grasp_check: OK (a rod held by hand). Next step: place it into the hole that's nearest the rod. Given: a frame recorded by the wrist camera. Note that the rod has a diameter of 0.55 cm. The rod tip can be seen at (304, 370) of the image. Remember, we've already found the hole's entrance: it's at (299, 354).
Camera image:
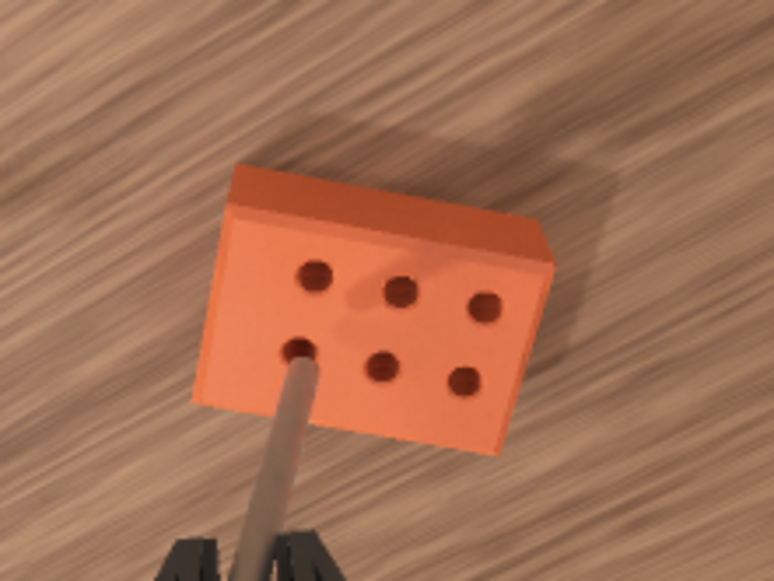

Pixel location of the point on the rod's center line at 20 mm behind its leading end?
(283, 448)

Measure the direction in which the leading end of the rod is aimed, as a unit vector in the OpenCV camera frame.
[0.15, -0.49, 0.86]

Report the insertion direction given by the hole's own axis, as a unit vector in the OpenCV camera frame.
[0.01, -0.38, 0.92]

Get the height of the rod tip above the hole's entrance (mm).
14.5

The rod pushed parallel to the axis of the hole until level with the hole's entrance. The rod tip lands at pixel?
(305, 330)

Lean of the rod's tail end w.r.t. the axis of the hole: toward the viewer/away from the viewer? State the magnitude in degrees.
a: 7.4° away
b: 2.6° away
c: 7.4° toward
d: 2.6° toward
a

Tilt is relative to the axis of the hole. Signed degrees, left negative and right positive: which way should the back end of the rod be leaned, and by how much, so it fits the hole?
+7.3°

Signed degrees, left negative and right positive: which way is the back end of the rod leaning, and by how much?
-7.3°

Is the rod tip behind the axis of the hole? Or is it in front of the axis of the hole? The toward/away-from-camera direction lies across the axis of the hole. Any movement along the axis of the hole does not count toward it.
in front

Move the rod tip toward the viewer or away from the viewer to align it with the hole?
away

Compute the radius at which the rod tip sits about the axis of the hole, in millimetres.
4.8
